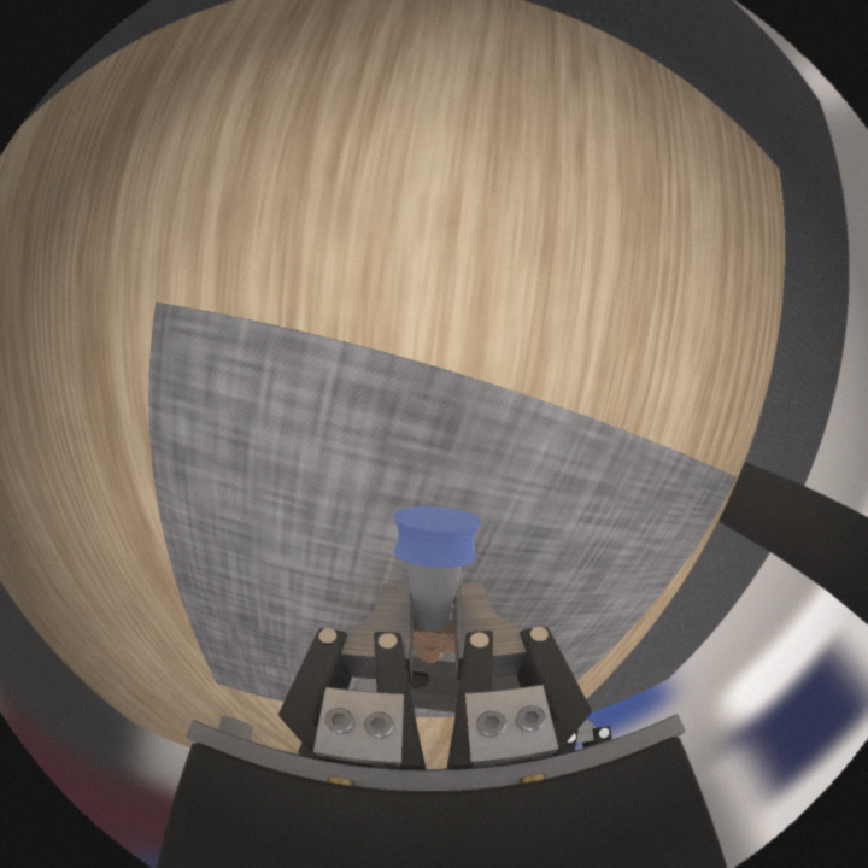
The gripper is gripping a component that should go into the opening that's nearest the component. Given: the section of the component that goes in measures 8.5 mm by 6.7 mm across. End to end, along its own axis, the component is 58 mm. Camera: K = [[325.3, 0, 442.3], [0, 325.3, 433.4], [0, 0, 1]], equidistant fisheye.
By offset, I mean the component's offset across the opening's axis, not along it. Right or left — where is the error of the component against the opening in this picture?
Right
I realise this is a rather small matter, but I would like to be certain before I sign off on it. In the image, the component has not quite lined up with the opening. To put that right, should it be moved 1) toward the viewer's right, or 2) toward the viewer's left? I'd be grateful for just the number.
2
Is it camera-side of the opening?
Yes.
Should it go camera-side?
No.
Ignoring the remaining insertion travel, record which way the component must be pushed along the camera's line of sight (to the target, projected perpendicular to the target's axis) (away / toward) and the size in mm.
Away, 1 mm
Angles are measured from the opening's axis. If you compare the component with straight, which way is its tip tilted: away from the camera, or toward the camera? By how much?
Toward the camera, 9 degrees
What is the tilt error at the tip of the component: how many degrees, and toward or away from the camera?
9° toward the camera
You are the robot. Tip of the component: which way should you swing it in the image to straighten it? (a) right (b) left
a
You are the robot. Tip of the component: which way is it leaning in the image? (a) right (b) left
b
